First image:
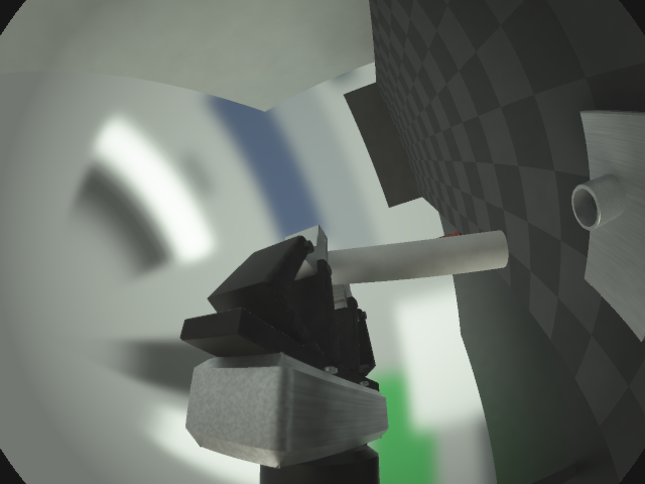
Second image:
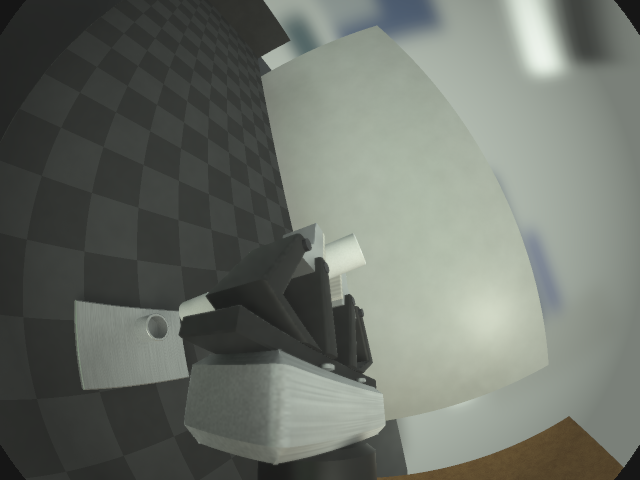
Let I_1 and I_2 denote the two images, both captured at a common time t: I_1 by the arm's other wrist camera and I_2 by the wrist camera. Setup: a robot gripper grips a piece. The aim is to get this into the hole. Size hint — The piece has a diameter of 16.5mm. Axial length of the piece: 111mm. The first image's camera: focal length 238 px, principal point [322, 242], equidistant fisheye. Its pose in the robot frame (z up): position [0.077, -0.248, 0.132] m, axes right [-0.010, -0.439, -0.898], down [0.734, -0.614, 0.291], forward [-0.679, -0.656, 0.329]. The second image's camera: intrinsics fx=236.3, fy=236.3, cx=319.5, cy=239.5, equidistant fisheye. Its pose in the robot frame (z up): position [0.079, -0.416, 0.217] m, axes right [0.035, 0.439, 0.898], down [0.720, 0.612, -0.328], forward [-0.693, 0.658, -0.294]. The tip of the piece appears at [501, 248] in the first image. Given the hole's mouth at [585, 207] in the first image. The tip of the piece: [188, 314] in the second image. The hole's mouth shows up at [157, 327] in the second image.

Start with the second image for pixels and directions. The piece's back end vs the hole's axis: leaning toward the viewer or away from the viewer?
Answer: Away

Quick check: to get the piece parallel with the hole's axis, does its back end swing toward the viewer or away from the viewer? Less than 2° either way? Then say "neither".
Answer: Toward

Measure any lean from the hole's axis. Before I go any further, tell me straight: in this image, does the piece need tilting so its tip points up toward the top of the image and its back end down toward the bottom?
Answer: Yes

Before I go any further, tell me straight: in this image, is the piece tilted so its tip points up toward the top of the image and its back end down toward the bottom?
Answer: No

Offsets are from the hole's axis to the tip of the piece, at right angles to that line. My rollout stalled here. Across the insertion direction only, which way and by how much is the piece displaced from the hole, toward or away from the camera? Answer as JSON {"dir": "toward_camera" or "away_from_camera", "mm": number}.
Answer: {"dir": "toward_camera", "mm": 5}

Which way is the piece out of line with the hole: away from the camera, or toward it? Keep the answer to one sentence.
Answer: It is out of line toward the camera.
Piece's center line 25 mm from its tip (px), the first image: [450, 255]
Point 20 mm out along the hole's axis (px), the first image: [559, 218]
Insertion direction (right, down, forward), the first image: [0.90, -0.29, -0.33]
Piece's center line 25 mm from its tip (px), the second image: [216, 304]
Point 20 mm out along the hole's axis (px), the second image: [170, 324]
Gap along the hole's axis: 53 mm
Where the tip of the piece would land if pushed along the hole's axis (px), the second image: [151, 322]
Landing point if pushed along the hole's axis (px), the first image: [580, 216]
